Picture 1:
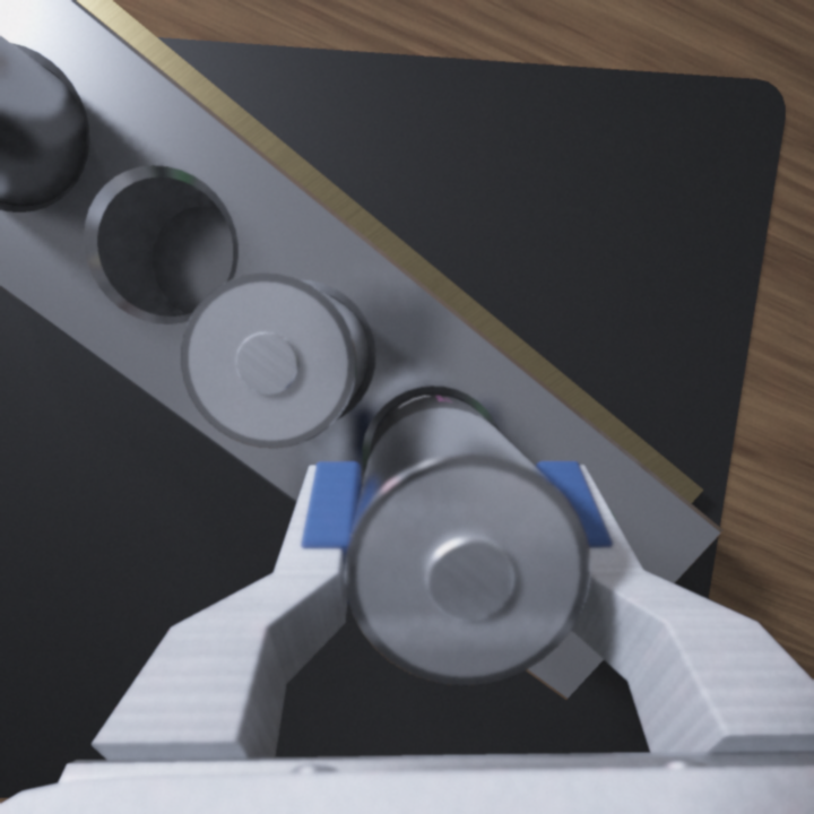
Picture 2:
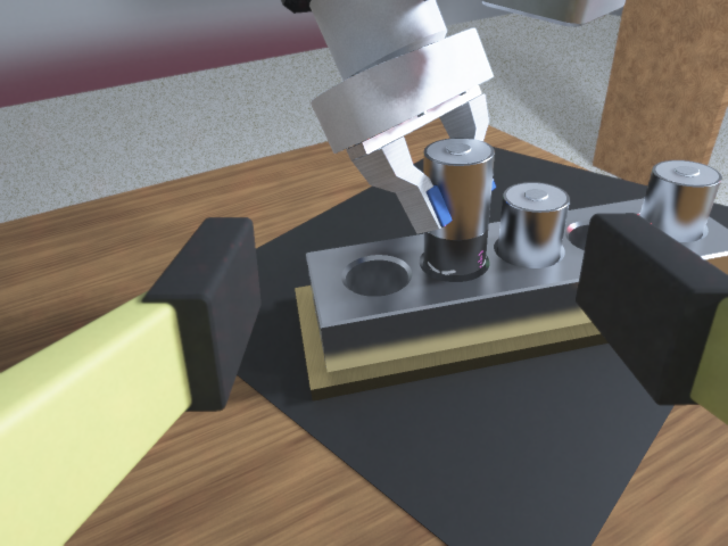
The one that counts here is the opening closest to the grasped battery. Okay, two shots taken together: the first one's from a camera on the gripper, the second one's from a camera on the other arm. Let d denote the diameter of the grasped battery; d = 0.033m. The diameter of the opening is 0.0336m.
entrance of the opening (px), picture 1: (432, 456)
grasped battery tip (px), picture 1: (434, 457)
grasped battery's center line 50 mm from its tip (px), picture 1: (458, 540)
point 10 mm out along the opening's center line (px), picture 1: (436, 466)
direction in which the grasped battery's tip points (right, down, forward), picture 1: [-0.02, -0.15, 0.99]
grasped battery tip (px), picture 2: (454, 258)
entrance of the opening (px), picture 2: (454, 261)
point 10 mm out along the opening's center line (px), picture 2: (454, 245)
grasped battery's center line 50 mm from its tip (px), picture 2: (457, 172)
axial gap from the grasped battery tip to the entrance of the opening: 2.3 mm
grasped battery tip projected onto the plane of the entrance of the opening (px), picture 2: (454, 261)
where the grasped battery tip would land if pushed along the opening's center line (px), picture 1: (433, 455)
